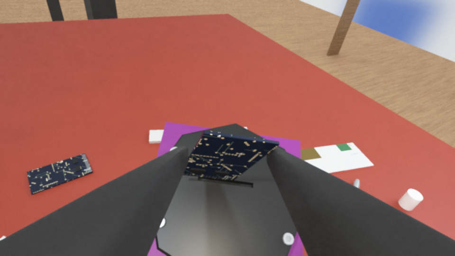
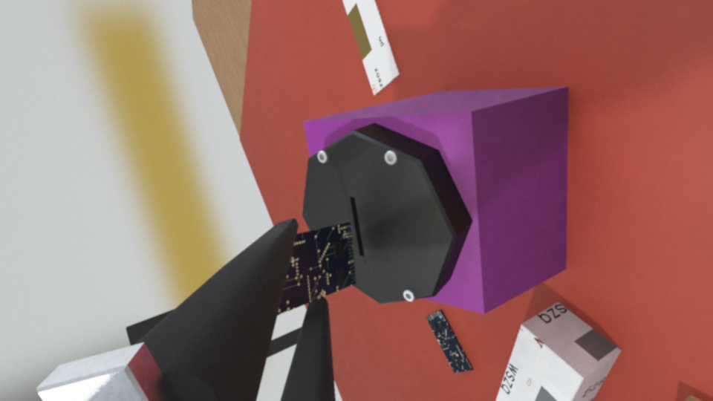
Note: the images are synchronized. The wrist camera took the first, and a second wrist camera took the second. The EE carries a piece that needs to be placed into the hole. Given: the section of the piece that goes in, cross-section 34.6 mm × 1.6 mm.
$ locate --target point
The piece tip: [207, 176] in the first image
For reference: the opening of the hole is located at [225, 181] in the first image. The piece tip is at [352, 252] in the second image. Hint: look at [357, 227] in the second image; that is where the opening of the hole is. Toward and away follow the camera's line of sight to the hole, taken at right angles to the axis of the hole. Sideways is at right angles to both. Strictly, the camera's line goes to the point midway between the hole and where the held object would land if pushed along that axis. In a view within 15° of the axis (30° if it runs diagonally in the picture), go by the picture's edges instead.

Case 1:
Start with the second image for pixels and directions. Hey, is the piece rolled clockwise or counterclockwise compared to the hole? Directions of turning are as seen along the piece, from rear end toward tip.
Counterclockwise
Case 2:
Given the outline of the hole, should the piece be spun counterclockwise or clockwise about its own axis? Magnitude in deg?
Clockwise, 6 degrees
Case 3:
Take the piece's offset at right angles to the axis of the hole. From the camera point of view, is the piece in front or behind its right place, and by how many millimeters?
Behind, 6.0 mm
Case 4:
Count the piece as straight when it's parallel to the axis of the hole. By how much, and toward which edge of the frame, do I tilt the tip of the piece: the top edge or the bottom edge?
13° toward the top edge
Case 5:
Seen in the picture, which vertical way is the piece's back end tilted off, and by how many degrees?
Up, 13°
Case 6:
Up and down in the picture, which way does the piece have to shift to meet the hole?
Up
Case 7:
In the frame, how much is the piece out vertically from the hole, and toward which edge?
10.3 mm, toward the bottom edge
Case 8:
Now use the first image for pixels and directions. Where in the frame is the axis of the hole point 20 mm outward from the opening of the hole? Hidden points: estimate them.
[228, 172]
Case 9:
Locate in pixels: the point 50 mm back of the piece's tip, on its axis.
[235, 145]
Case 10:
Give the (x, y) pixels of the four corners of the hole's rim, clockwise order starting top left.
[198, 175], [253, 182], [253, 187], [197, 180]
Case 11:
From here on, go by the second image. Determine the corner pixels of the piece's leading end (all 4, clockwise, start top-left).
[348, 222], [350, 222], [356, 283], [354, 283]
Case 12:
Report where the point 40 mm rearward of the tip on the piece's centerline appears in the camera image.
[298, 269]
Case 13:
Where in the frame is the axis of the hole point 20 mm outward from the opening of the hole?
[334, 242]
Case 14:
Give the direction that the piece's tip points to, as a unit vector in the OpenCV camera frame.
[0.64, -0.10, 0.76]
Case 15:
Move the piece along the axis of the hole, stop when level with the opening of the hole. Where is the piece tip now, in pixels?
[361, 246]
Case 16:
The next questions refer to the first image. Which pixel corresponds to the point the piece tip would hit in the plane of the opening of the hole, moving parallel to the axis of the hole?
[207, 180]
